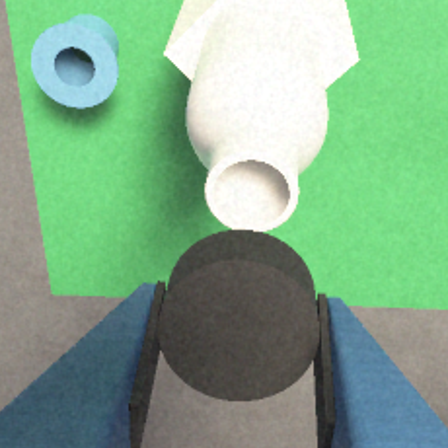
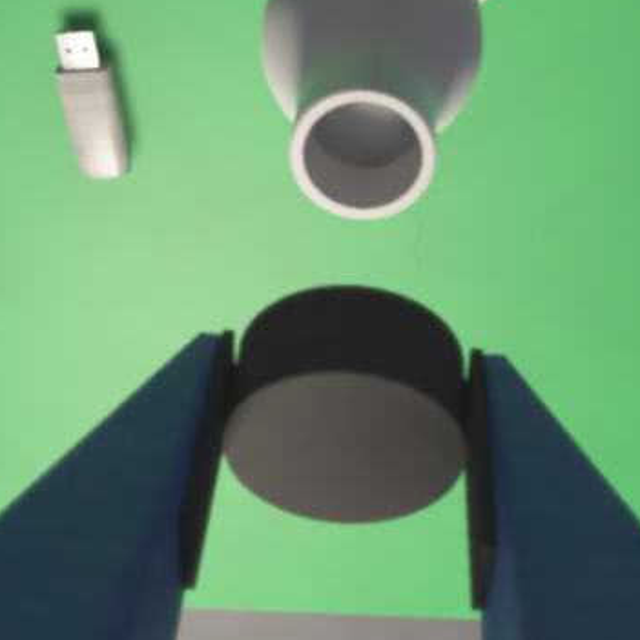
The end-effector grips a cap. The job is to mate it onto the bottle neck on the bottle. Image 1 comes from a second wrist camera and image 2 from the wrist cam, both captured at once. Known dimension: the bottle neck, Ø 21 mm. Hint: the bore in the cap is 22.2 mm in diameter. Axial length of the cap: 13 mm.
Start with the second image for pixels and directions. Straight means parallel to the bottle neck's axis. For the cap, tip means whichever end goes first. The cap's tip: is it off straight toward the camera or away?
Toward, by 10°.

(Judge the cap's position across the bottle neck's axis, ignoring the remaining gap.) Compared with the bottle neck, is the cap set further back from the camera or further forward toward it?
Further back

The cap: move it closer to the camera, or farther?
Closer

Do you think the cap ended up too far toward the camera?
No
